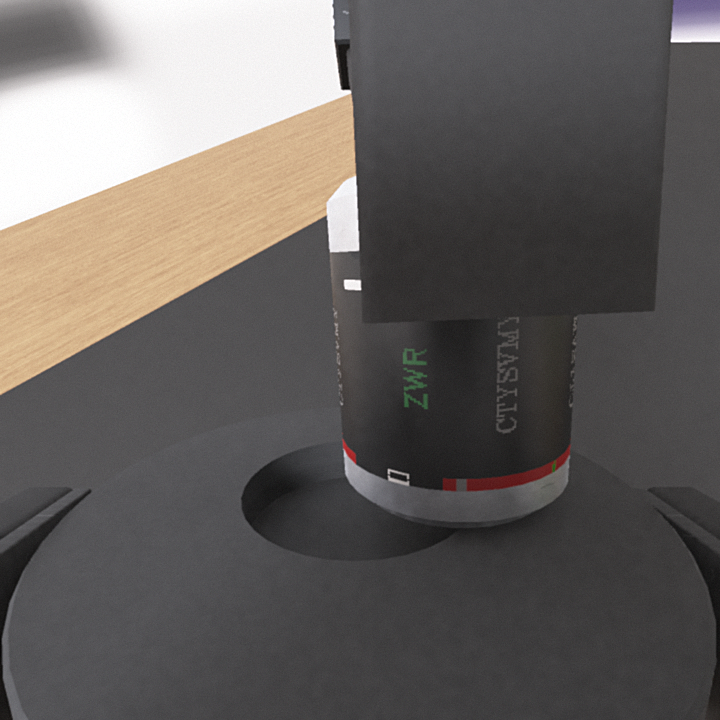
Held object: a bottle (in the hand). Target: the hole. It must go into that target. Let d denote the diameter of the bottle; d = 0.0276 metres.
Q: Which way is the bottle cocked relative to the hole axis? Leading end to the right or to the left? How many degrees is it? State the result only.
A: 2 deg right

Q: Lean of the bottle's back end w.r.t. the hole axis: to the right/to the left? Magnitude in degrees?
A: 2 deg left

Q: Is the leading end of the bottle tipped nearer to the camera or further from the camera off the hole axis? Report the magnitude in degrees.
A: 0 deg

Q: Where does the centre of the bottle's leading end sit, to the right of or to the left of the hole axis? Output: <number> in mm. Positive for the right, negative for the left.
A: 12

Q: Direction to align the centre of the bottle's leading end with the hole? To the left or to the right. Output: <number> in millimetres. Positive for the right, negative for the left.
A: -12

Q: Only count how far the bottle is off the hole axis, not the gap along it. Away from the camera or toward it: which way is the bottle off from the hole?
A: away
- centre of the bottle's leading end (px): (451, 474)
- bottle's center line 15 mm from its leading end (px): (450, 362)
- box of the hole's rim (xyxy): [241, 440, 474, 560]
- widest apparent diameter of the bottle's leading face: 188 px
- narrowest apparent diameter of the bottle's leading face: 89 px
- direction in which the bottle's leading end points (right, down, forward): [0.06, 0.97, 0.23]
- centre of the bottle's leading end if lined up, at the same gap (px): (358, 480)
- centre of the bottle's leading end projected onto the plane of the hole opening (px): (451, 480)
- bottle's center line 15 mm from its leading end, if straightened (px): (455, 362)
